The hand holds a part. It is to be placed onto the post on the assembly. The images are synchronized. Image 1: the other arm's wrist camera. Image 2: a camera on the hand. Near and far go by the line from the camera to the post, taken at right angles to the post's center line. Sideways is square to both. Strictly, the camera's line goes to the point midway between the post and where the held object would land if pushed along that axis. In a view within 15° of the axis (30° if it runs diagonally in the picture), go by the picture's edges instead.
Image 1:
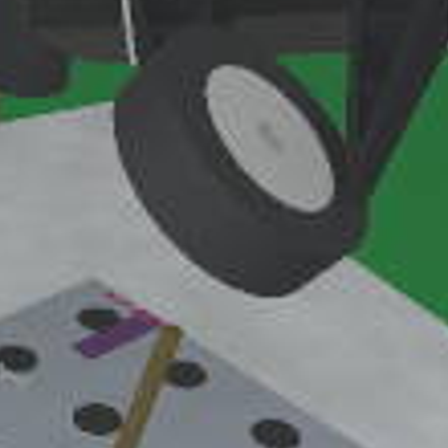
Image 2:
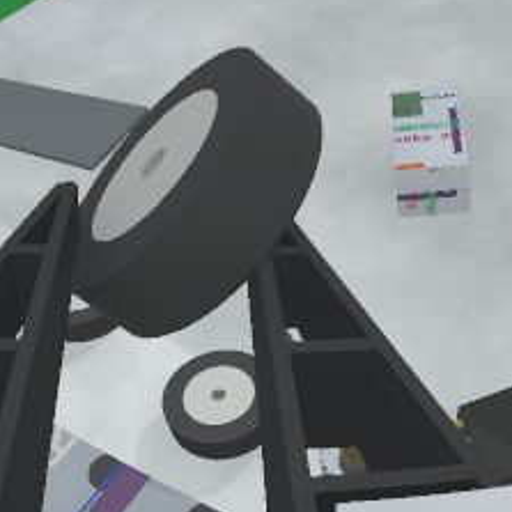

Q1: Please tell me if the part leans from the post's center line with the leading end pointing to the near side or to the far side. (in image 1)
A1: Far side
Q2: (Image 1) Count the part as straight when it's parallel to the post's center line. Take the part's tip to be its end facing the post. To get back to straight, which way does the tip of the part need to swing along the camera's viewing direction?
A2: Toward the camera
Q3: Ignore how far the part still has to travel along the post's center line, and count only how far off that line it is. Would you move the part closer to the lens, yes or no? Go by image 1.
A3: Yes
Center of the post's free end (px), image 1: (172, 329)
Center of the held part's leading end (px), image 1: (213, 184)
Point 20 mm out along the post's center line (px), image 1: (212, 229)
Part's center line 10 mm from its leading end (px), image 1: (257, 148)
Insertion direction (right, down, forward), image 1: [-0.28, 0.80, 0.52]
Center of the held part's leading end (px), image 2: (218, 216)
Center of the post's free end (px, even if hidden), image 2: (262, 309)
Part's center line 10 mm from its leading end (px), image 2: (167, 176)
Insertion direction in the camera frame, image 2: [0.40, 0.75, 0.53]
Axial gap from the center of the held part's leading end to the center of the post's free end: 26.6 mm
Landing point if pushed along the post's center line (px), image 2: (276, 314)
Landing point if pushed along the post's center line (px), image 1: (160, 319)
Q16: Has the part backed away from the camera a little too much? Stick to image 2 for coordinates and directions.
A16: No
